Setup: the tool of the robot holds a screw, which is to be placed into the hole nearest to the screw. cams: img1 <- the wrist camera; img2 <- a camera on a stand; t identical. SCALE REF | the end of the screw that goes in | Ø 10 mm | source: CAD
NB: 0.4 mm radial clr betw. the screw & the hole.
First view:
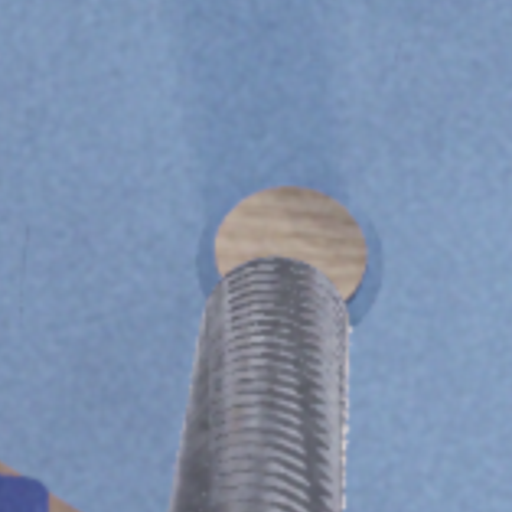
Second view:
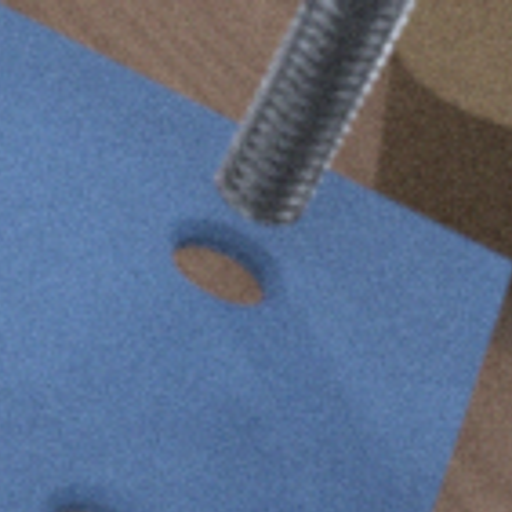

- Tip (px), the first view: (275, 321)
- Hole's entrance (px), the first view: (289, 264)
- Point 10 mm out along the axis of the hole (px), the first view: (283, 320)
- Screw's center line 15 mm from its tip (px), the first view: (266, 416)
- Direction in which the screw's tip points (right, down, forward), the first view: [0.11, -0.36, 0.93]
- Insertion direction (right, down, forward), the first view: [0.12, -0.37, 0.92]
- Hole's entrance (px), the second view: (225, 262)
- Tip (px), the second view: (257, 197)
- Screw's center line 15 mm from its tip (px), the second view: (316, 82)
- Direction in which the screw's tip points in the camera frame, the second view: [-0.35, 0.65, 0.68]
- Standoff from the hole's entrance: 7.8 mm
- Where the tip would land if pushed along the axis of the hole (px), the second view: (227, 256)
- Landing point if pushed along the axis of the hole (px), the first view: (281, 277)
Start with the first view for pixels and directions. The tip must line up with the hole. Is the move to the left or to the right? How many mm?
0.5 mm right
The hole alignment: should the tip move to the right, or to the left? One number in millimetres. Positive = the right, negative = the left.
+0.5
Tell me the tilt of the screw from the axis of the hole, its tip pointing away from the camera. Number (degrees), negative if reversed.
+1
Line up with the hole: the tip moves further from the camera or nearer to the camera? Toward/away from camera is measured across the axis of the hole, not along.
Nearer
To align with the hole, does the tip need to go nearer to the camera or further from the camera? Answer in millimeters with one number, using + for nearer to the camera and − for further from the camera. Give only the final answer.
+1.0
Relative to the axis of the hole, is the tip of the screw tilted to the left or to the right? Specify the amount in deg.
0°
